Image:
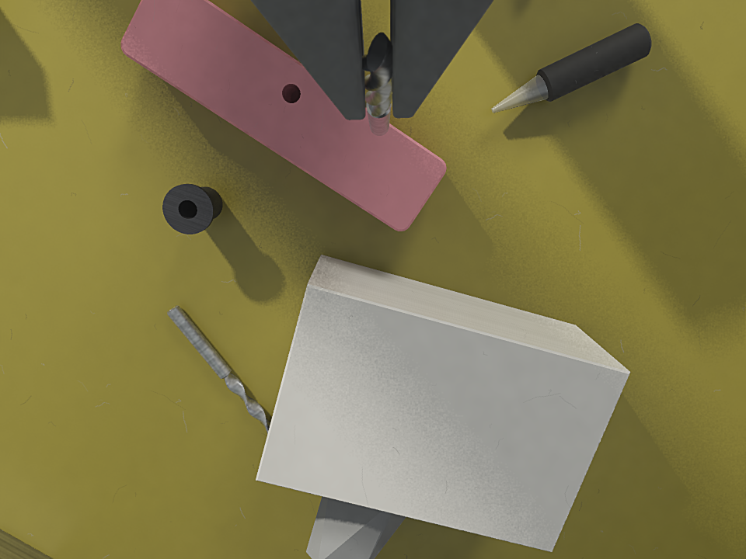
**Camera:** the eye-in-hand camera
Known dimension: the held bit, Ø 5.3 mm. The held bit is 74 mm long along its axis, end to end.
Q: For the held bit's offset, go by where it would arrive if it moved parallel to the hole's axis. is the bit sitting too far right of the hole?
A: yes
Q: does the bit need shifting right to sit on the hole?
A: no
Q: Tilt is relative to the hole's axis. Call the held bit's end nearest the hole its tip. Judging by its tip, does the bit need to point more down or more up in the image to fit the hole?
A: up
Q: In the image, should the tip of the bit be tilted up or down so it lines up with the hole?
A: up
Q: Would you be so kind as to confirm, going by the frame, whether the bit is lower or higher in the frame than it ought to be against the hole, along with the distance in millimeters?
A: Lower, 11 mm
